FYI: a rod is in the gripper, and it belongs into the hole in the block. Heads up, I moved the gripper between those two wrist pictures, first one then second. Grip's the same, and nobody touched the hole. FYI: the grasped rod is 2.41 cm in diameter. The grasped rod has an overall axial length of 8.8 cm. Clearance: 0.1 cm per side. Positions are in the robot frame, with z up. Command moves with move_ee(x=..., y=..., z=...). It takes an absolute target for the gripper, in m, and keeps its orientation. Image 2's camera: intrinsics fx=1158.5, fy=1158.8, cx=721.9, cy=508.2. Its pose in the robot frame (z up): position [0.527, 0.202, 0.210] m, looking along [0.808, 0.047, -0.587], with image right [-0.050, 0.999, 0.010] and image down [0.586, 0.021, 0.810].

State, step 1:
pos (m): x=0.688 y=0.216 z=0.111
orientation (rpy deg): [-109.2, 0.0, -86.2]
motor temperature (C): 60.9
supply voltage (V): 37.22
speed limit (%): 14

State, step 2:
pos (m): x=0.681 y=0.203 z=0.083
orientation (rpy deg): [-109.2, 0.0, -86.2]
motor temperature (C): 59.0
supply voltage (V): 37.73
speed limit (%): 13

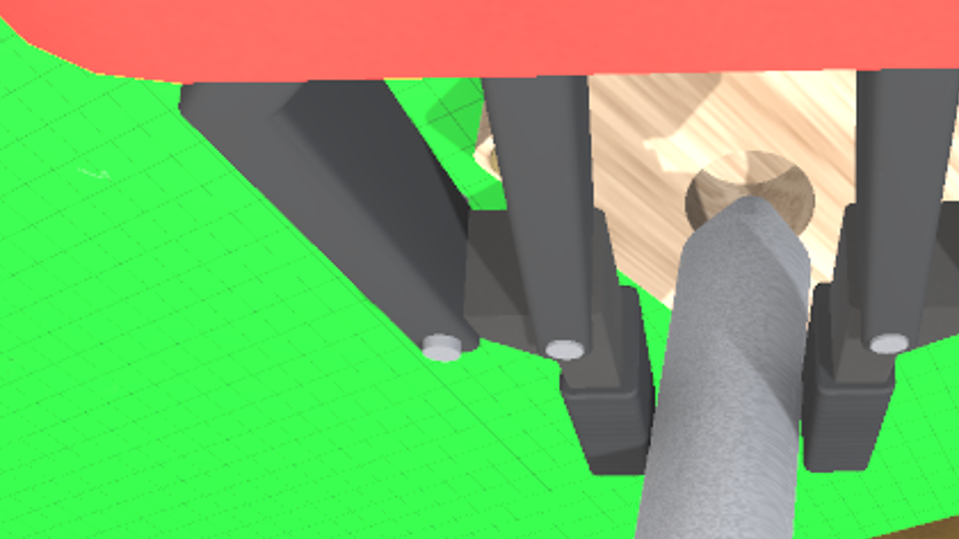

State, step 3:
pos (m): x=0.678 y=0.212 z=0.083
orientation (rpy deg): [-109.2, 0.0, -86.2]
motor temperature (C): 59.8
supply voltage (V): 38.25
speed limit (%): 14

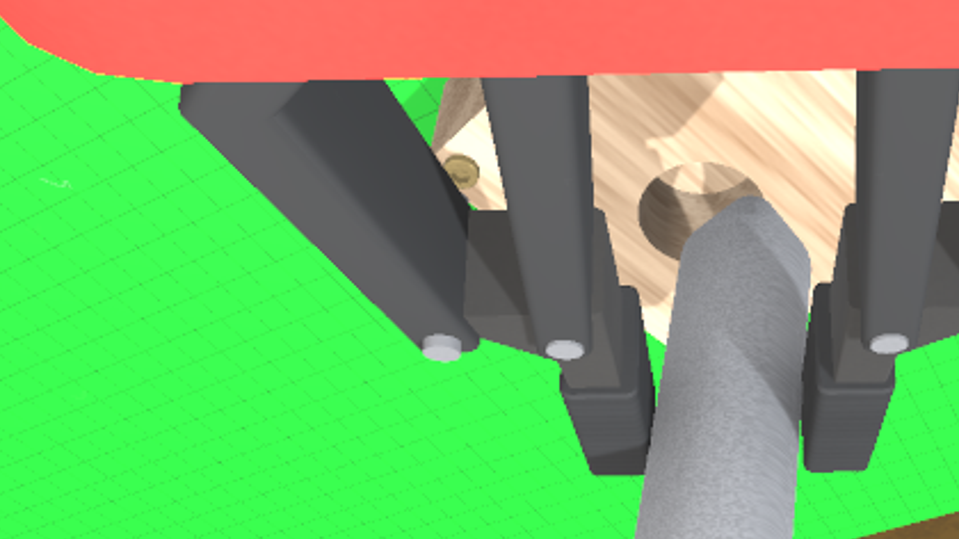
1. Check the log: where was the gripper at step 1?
x=0.688 y=0.216 z=0.111
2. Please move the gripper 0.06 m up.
move_ee(x=0.678, y=0.212, z=0.143)
